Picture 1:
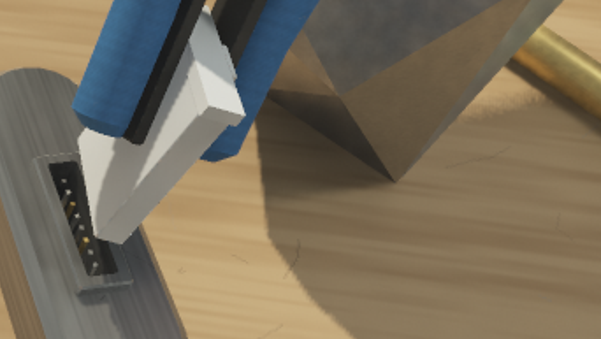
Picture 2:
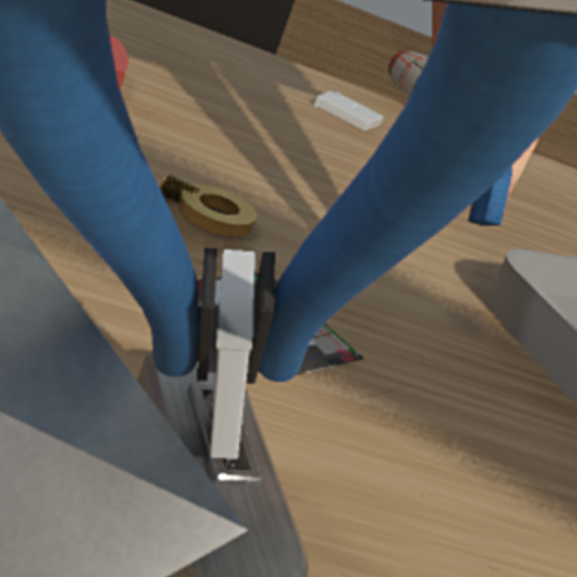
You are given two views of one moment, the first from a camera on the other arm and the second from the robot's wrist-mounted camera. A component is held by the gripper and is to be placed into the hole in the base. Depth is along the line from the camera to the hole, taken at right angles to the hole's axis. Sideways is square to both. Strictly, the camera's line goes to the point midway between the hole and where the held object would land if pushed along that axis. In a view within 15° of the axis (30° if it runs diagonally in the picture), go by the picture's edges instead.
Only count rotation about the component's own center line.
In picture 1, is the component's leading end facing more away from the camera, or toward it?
away
